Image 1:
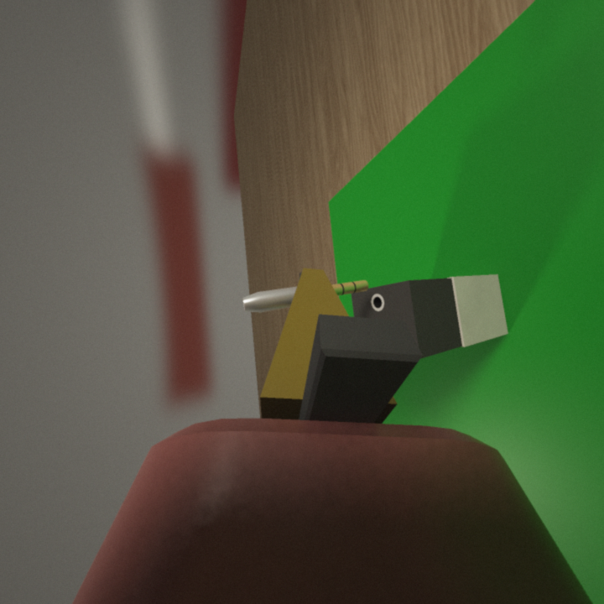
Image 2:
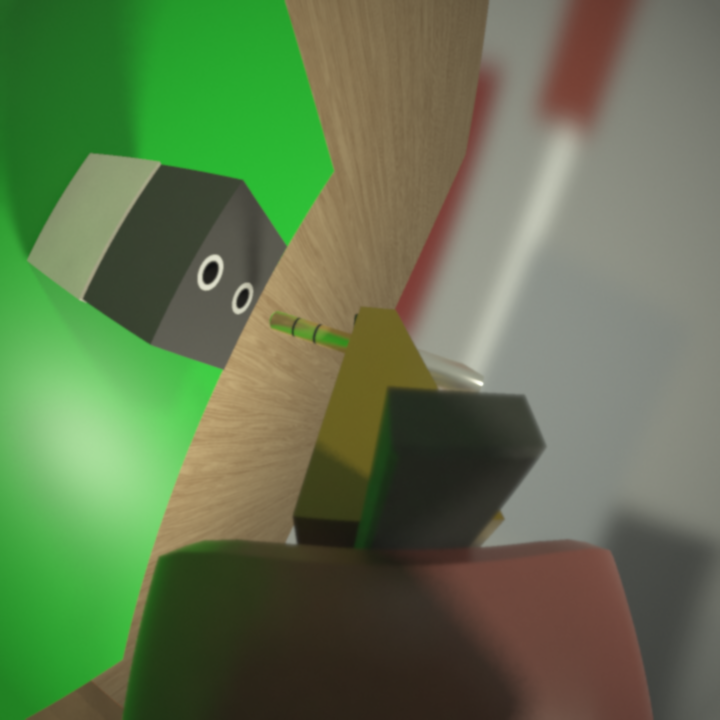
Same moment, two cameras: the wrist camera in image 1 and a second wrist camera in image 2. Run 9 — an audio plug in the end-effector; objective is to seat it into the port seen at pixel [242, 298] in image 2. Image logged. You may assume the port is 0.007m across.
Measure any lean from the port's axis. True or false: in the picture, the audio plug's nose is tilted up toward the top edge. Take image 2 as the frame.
False
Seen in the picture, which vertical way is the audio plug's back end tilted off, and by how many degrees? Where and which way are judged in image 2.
Up, 5°
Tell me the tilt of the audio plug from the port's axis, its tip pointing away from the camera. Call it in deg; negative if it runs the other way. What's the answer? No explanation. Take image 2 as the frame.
3
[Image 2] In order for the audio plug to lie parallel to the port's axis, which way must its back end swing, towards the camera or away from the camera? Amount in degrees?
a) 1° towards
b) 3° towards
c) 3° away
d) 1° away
c
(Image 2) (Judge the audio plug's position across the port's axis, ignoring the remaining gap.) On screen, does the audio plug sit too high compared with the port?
No
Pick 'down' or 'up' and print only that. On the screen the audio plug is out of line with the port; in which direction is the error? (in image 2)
down
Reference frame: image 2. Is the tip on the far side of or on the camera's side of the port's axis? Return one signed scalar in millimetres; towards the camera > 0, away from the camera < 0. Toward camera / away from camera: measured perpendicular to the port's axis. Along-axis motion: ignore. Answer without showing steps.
-10.2
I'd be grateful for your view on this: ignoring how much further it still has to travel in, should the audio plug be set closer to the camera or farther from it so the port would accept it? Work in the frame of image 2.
closer
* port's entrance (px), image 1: [377, 302]
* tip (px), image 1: [366, 285]
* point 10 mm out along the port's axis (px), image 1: [364, 303]
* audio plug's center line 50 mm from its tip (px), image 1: [281, 298]
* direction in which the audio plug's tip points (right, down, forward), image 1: [0.92, -0.15, 0.35]
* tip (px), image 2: [273, 319]
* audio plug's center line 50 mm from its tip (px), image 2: [421, 367]
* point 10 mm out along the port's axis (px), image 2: [268, 309]
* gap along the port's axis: 7.7 mm
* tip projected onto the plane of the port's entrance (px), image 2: [254, 311]
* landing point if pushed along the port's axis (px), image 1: [376, 284]
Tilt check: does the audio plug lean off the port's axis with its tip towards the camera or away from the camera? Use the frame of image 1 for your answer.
towards
